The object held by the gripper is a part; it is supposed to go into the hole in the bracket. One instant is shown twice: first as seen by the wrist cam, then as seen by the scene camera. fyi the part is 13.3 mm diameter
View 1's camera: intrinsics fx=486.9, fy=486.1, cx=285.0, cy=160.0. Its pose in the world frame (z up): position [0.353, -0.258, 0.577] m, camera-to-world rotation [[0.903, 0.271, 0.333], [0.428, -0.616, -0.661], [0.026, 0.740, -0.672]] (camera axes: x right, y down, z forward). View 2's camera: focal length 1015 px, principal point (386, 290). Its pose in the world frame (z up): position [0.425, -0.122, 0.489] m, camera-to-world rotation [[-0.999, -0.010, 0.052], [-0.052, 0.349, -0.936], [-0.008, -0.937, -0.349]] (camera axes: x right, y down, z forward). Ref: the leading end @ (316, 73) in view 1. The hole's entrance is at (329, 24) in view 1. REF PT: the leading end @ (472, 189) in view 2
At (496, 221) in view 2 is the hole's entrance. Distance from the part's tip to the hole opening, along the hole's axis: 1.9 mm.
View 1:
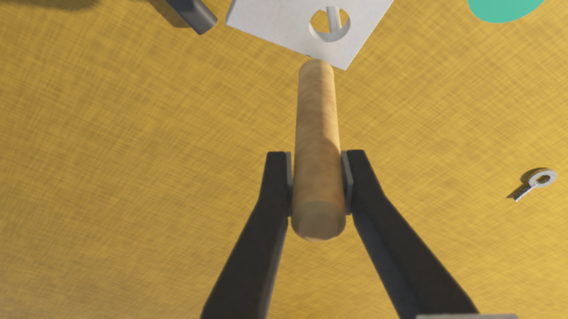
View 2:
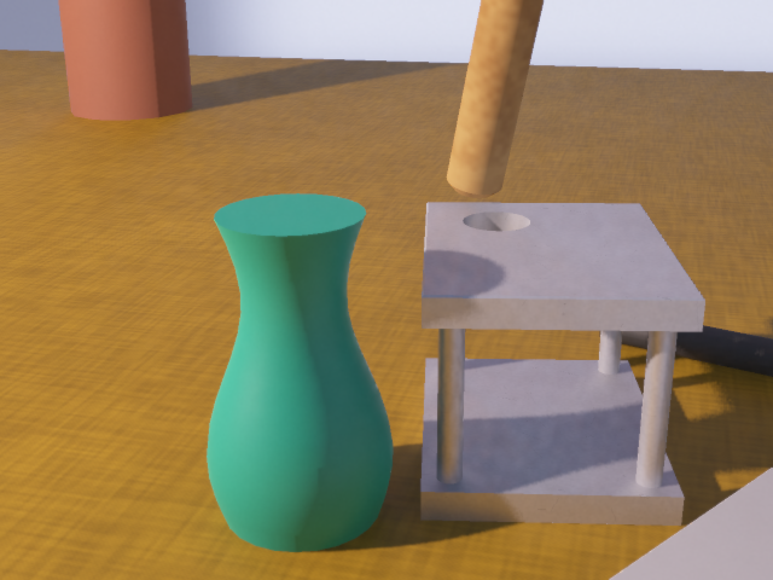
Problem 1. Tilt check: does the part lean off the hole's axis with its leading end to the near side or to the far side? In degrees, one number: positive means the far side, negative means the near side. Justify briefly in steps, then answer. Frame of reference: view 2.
If it were straight, the part would be seen about 75° from end-on
It's seen about 66° from end-on
Its back end leans 75 - 66 = 9° to the near side, so its leading end points to the far side
Answer: 9
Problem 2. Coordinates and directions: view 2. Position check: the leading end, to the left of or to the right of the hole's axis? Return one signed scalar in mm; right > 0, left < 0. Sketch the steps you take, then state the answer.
Leading end at (472, 189), hole at (496, 221)
Gap along the axis ≈ 1.9 mm
Pushed straight in, it lands at (472, 197)
Its miss has a component of 24.6 px left
Scale that way ≈ 4.41 px/mm
Offset = 24.6 / 4.41 = 5.6 mm
Answer: -5.6
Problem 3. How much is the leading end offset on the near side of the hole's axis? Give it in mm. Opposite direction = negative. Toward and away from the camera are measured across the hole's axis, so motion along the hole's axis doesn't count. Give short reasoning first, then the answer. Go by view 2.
View 2: leading end at (472, 189), hole at (496, 221)
View 1: leading end at (316, 73), hole at (329, 24)
Let g be the gap along the axis, d the offset away from view 2's camera, and s the offset to the right in view 2
s ≈ -5.6 mm
In view 2 it looks 7.3 mm out along the axis: 0.96 g + 0.28 d = 7.3
In view 1 it looks -8.1 mm across the axis (right is positive): -0.64 d - 0.77 s = -8.1
Solving: g = 1.9 mm, d = 19.4 mm
Answer: -19.4
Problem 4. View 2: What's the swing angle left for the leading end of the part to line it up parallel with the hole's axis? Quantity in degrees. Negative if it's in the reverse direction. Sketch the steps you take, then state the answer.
Leading end at (472, 189)
30 mm back along its center line: (498, 67)
If it were straight, that would be at (475, 60)
The difference has a component of 22.9 px right
At about 4.5 px/mm, that's 22.9 / 4.5 = 5.1 mm
Its back end leans asin(5.1 / 30) = 10° that way, so its leading end points left
Answer: -10
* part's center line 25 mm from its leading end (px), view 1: (316, 103)
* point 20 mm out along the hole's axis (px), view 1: (335, 58)
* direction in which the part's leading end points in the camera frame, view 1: [0.05, -0.56, 0.82]
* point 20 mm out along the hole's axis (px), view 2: (499, 130)
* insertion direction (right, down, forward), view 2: [0.01, 0.94, 0.35]
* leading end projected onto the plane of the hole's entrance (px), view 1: (315, 69)
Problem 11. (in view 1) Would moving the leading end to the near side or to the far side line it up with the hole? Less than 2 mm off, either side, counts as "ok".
near side
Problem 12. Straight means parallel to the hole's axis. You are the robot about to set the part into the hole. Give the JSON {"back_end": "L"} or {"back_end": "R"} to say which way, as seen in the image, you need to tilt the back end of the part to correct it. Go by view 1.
{"back_end": "R"}
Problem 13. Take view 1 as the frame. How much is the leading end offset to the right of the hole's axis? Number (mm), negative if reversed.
-7.4
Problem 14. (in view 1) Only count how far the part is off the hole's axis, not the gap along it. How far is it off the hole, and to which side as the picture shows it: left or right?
7.4 mm to the left
